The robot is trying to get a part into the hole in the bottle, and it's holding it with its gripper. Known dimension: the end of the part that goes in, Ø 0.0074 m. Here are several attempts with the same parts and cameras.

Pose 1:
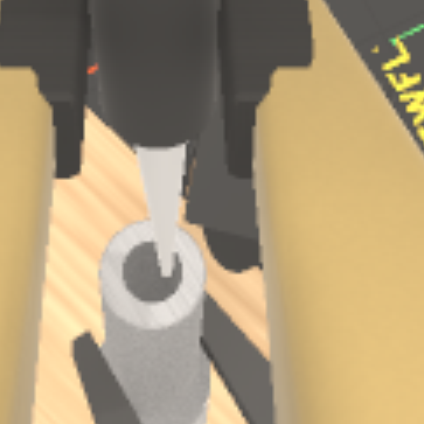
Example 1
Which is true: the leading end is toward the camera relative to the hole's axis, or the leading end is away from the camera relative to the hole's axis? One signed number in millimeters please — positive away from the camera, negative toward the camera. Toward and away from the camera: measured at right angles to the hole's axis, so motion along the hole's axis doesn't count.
-3.0
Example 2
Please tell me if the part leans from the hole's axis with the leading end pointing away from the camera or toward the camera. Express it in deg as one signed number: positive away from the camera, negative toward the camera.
-5
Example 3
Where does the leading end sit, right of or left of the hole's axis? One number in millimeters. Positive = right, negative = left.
2.0

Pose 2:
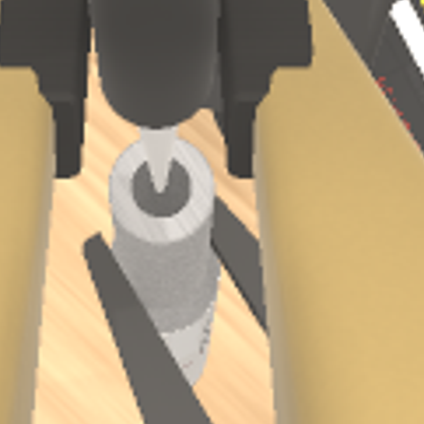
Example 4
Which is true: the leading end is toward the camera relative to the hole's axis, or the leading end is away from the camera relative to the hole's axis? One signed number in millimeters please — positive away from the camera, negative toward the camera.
-0.1
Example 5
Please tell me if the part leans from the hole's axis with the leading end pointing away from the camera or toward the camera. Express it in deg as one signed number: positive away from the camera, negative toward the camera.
0
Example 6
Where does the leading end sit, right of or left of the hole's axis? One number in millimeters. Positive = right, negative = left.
-0.2

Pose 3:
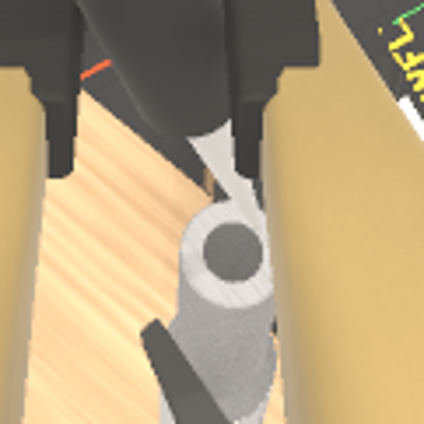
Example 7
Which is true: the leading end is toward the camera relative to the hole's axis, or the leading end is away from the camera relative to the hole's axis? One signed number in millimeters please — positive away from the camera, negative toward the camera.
0.8
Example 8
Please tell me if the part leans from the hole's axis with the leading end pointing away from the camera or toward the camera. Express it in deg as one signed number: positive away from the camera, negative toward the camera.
3
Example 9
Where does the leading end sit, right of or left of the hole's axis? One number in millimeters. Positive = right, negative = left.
3.0
